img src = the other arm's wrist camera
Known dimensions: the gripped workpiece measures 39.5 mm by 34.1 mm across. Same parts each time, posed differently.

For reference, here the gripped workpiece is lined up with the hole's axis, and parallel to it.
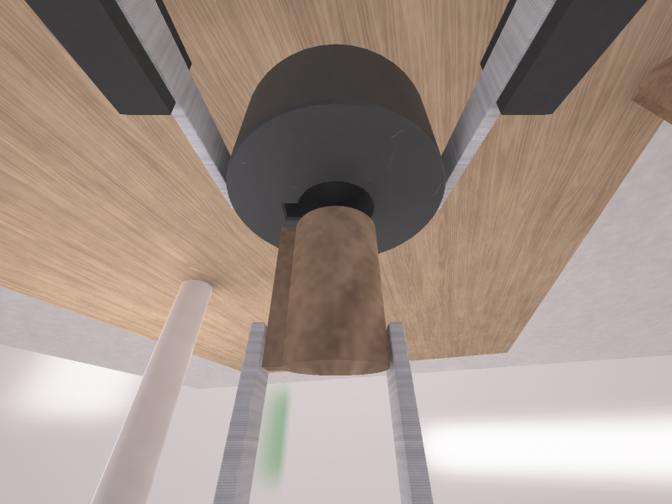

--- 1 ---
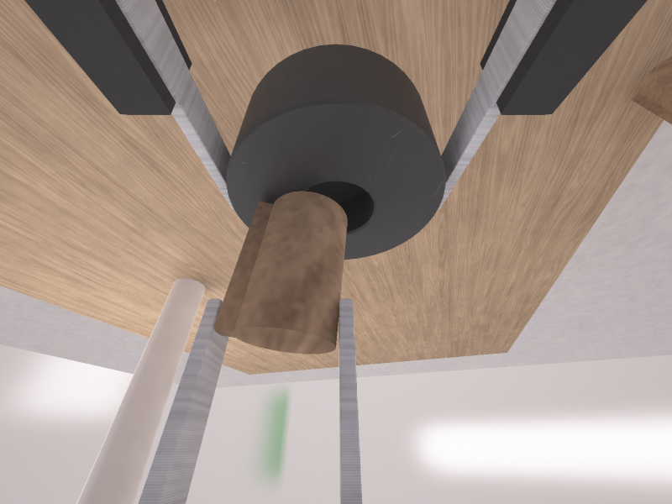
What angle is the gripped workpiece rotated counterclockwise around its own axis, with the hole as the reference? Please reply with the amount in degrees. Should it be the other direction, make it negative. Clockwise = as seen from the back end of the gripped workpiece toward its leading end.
-14

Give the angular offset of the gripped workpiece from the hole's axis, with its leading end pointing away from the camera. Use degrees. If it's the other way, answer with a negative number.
0

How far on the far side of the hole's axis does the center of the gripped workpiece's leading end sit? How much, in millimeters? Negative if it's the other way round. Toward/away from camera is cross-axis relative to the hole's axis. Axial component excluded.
1

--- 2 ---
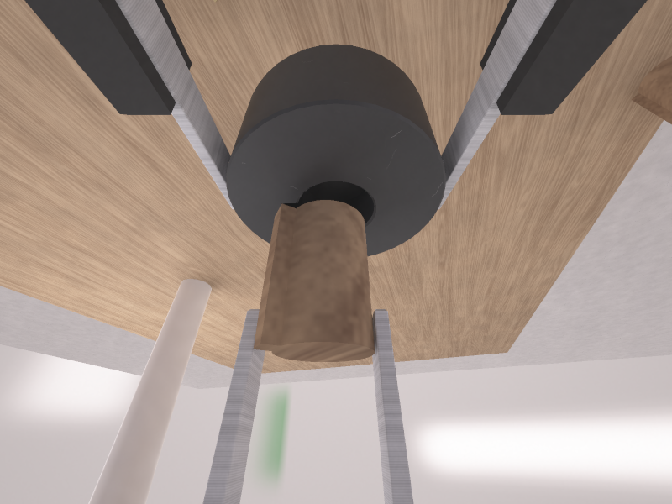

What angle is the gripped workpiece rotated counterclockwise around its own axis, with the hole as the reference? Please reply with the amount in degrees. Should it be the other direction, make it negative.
-29

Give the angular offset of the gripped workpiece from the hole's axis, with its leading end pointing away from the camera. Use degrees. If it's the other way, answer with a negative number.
0

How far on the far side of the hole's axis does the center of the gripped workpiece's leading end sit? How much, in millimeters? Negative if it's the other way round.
2

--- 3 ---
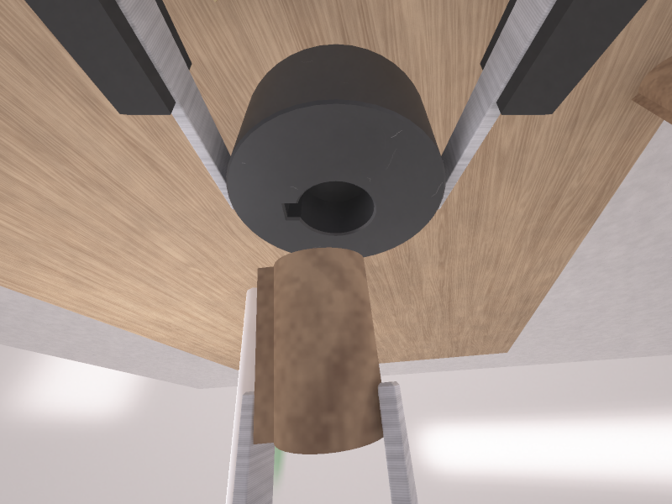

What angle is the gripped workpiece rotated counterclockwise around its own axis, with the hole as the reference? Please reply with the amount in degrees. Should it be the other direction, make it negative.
4

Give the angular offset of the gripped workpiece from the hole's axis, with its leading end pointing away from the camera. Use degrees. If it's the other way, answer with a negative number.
-10

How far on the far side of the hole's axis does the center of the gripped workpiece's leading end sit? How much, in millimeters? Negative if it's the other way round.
-3

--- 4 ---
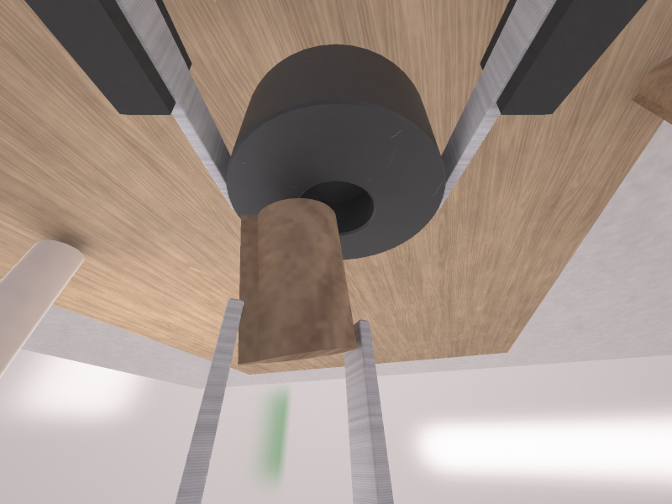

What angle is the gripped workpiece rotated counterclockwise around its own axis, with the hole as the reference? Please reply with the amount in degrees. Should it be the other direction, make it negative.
-17

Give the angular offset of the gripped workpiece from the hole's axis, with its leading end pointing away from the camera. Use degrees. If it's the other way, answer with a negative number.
-7

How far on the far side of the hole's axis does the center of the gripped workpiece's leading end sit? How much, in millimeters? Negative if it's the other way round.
-1

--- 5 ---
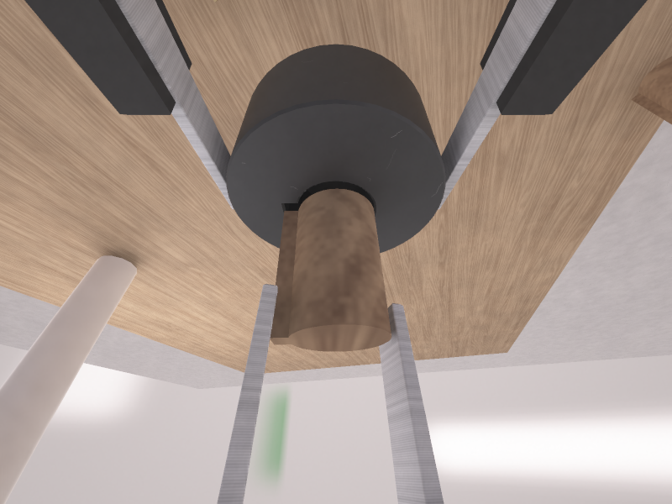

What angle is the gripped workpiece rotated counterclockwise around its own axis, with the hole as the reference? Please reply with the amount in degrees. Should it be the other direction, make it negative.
-1

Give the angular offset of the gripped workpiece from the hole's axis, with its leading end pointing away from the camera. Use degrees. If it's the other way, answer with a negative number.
1

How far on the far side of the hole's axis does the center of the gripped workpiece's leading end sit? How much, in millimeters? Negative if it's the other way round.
0

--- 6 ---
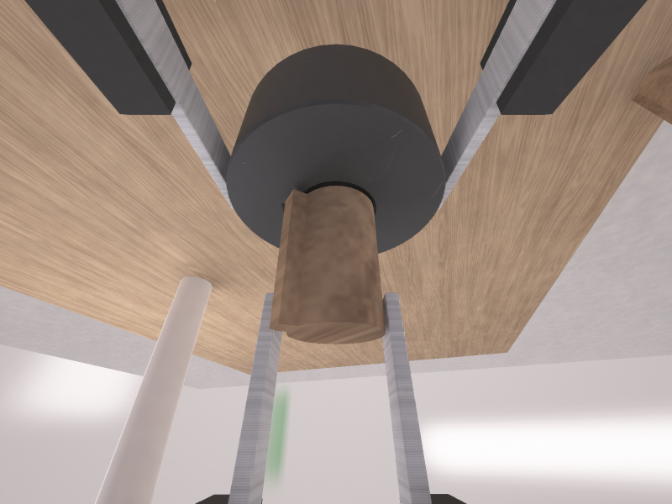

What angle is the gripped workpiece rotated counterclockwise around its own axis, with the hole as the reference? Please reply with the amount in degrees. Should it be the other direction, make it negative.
-31

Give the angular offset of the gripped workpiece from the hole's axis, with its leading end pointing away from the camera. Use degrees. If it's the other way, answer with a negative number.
-2

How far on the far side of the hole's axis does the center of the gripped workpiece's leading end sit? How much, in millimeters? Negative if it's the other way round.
0

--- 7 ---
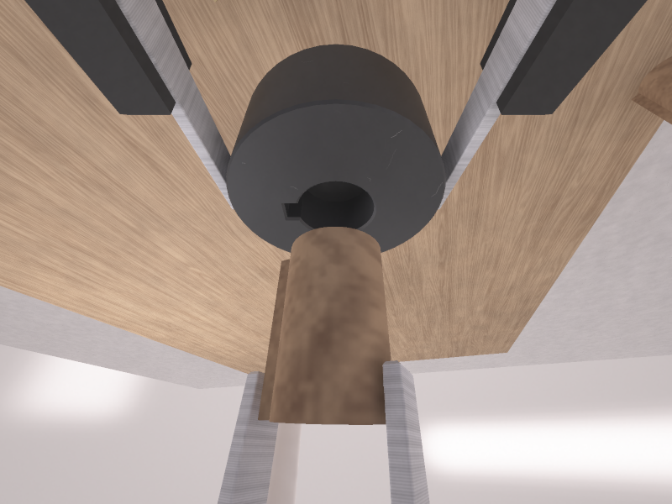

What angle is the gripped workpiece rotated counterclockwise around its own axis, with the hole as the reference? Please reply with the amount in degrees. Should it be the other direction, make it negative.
26

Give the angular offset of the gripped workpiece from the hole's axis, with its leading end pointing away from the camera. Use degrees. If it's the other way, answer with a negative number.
0

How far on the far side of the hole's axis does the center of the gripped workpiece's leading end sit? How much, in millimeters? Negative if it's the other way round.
-5
